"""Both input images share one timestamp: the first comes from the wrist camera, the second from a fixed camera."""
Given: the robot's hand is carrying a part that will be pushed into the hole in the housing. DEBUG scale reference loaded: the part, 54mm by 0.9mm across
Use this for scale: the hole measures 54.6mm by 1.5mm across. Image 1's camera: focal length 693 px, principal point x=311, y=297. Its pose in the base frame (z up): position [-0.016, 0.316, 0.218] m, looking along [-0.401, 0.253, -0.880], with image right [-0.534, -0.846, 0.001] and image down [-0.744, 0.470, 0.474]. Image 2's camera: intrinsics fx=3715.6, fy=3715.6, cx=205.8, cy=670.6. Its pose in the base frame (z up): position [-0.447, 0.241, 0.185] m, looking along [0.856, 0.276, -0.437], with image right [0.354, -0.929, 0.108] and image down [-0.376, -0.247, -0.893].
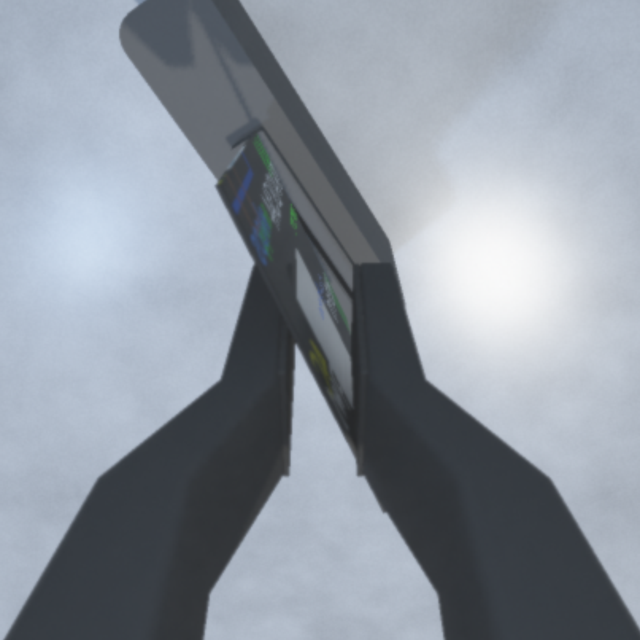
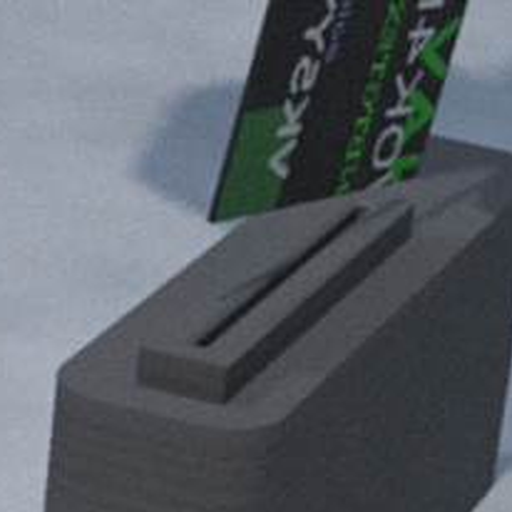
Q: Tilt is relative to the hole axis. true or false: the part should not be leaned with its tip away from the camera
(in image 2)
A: false
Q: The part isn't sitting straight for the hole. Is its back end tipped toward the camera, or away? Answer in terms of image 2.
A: Away
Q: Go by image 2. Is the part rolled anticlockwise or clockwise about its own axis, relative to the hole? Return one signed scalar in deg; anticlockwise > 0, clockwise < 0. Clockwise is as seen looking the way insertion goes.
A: -7.1
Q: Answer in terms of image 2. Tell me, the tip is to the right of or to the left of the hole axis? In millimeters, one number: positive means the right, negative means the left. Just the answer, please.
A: +2.4
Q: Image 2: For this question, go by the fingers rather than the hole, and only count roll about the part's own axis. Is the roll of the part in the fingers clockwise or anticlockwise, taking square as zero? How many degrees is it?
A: 24.9° anticlockwise
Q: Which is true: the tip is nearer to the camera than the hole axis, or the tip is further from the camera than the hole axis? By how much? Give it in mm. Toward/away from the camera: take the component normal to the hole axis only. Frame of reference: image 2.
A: 5.8 mm further
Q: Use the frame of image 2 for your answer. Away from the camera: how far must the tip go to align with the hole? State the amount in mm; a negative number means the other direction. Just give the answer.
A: -5.8
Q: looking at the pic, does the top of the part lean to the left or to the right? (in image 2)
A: right
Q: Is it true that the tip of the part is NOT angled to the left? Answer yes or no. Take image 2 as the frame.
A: no
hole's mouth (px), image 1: x=312, y=239
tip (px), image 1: x=301, y=229
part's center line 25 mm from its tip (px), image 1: x=303, y=253
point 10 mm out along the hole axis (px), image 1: x=312, y=255
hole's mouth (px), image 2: x=286, y=269
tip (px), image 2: x=316, y=199
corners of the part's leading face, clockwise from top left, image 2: x=211, y=221, x=404, y=177, x=411, y=180, x=219, y=223
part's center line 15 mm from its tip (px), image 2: x=354, y=69
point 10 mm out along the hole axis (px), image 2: x=296, y=182
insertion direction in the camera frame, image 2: [-0.11, 0.89, 0.44]
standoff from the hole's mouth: 6.4 mm
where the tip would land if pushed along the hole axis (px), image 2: x=310, y=254
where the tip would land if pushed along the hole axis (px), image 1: x=302, y=219
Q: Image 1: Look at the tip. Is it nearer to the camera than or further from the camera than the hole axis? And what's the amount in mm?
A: 5.6 mm nearer
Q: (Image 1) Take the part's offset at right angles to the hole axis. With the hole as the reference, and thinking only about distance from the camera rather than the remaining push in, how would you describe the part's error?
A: Closer to the camera than the target
